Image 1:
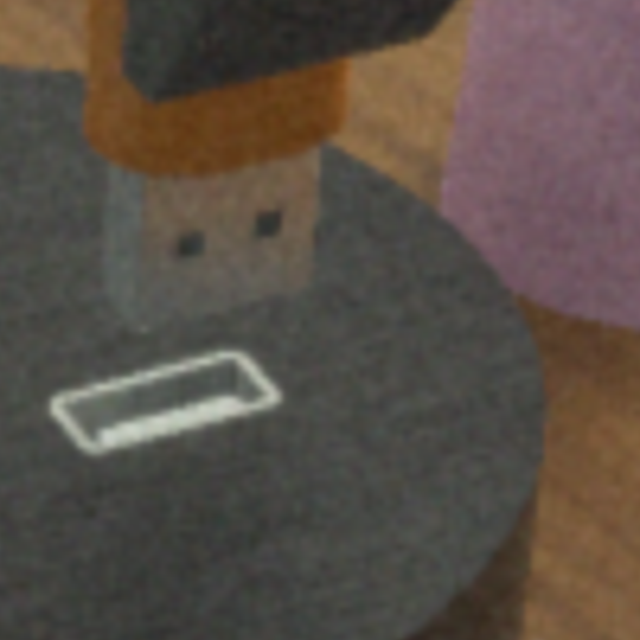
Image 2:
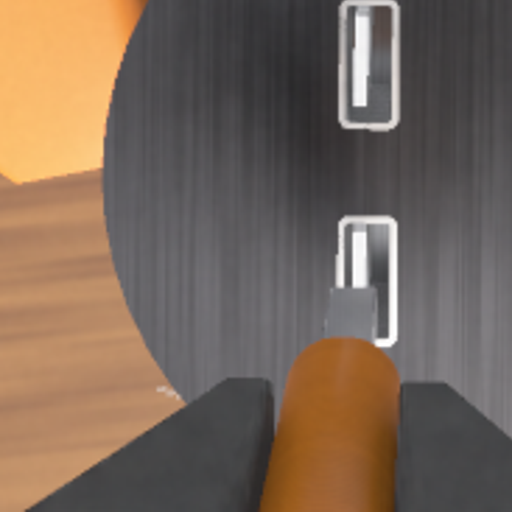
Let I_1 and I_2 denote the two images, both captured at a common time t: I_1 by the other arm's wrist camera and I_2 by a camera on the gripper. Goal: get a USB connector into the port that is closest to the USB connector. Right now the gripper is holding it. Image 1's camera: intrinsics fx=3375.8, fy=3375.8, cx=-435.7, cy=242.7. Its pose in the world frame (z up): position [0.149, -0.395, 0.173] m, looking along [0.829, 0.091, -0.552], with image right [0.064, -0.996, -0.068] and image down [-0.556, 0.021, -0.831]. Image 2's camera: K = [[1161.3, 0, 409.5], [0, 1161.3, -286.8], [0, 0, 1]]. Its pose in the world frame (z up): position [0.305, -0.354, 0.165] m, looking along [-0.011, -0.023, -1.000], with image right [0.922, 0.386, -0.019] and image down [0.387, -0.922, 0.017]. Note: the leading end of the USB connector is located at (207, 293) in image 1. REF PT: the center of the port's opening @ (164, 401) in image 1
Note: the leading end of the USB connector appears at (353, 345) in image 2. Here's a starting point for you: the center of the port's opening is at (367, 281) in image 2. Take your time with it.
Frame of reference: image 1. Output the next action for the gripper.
Shift the USB connector 2 mm left. Then slide it straight in.
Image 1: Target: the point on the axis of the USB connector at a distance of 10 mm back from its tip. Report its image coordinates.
(213, 156)
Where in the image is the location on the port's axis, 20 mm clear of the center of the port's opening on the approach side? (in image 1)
(174, 131)
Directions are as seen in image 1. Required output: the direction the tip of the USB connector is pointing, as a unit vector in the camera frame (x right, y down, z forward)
[0.07, 0.83, 0.55]
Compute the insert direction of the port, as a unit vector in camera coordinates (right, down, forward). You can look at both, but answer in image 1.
[0.07, 0.83, 0.55]
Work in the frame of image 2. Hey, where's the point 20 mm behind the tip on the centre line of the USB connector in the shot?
(336, 484)
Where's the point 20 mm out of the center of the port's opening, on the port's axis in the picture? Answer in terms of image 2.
(354, 396)
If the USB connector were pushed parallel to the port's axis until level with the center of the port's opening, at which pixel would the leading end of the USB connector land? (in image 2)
(358, 302)
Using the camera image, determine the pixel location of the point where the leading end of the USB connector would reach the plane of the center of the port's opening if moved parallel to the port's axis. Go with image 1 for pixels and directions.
(203, 400)
